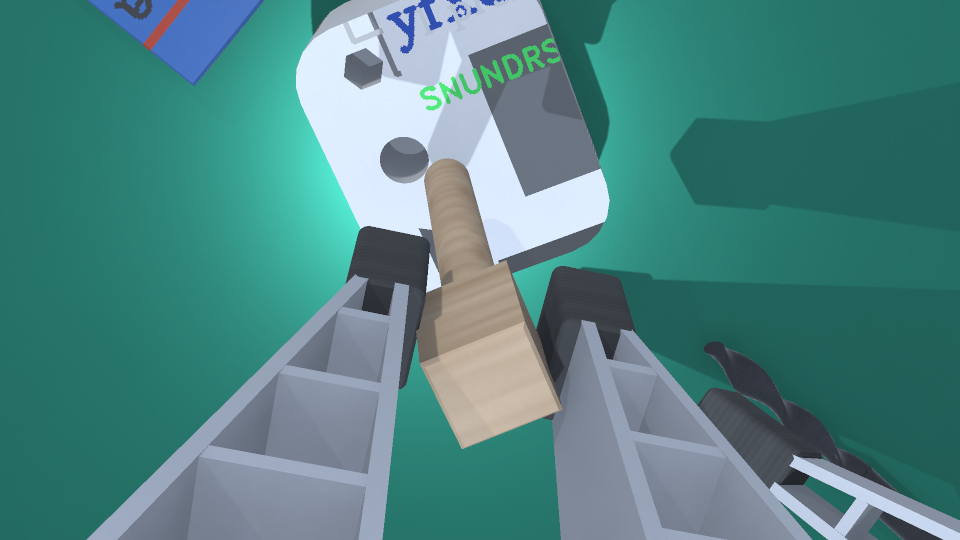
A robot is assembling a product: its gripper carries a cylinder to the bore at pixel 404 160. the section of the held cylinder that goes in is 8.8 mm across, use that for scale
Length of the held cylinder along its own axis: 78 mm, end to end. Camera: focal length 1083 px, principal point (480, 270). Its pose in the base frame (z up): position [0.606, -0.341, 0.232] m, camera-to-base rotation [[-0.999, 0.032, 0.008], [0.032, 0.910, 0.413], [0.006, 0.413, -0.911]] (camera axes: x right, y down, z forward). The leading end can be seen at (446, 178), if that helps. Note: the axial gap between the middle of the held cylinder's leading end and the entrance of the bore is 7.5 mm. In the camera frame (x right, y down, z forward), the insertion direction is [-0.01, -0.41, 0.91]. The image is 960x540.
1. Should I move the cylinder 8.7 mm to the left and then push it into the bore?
Not yet. Tilt the cylinder's rear end 6° to the left, pivoting on its leading end. Then make that move, and guide it straight in.
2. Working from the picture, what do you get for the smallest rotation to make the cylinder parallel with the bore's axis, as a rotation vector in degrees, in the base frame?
[1, 6, 0]
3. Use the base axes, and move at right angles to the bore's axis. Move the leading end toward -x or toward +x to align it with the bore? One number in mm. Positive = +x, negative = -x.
+8.5
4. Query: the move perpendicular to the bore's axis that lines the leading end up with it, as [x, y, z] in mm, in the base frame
[8.5, -1.4, 0.0]
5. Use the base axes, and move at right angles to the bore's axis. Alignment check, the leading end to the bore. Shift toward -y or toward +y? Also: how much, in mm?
-y, 1.4 mm
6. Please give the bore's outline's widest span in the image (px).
49 px
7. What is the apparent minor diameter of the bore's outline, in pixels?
46 px
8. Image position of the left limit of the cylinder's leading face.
(429, 176)
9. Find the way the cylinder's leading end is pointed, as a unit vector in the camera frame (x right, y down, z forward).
[-0.10, -0.42, 0.90]
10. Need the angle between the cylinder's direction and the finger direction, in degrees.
6°
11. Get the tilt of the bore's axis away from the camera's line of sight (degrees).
19°
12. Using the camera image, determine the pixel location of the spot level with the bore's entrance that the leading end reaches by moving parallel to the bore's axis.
(447, 165)
